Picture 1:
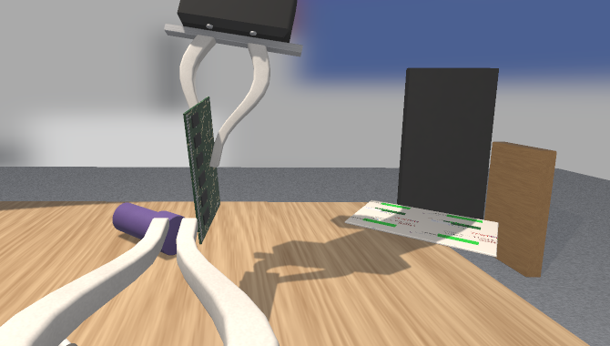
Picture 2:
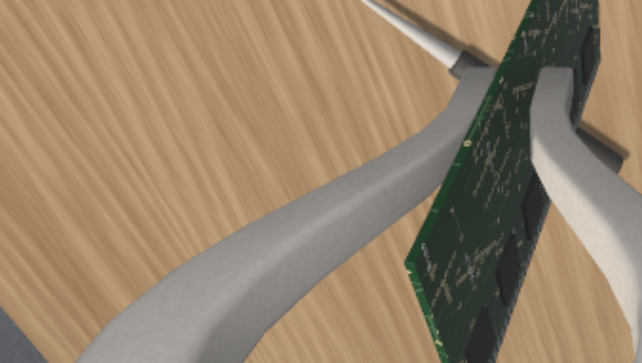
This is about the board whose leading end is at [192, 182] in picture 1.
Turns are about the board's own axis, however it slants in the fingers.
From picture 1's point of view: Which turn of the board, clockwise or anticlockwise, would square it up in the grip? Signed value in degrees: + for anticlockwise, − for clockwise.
-14
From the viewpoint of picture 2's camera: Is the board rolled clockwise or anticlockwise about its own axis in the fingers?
clockwise
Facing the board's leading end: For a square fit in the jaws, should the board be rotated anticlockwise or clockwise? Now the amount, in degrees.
clockwise, 14°
